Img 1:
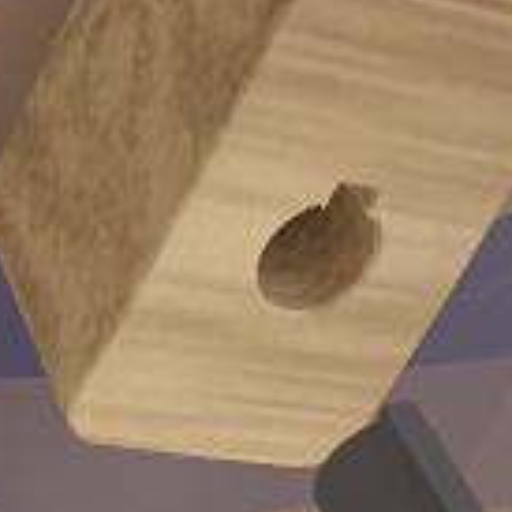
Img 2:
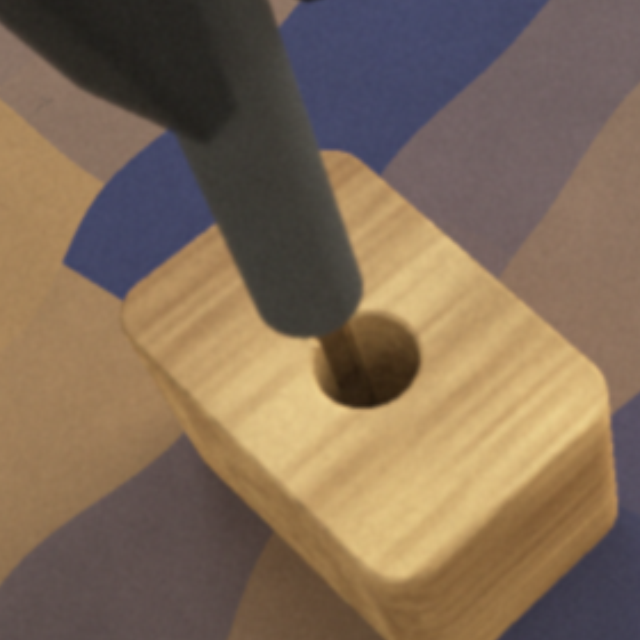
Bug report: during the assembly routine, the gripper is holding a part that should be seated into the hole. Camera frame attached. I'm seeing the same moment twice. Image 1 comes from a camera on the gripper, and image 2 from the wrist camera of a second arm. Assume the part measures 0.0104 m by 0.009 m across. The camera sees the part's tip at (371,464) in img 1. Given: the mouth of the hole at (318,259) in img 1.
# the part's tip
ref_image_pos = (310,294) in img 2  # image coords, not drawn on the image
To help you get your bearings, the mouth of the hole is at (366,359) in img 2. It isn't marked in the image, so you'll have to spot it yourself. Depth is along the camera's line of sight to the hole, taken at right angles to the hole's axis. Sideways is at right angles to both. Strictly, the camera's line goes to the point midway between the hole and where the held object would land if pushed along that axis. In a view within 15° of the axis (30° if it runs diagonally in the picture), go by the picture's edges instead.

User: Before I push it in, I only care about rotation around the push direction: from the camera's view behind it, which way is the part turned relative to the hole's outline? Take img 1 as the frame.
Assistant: Counterclockwise

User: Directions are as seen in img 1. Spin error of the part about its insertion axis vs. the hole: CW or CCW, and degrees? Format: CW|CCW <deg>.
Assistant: CCW 17.3
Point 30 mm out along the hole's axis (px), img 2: (303,187)
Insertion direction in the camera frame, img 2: [-0.04, 0.46, 0.89]
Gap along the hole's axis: 21.1 mm
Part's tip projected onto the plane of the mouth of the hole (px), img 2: (353,403)
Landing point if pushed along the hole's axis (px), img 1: (262,281)

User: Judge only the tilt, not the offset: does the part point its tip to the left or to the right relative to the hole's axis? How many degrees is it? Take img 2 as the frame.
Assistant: 0.0°
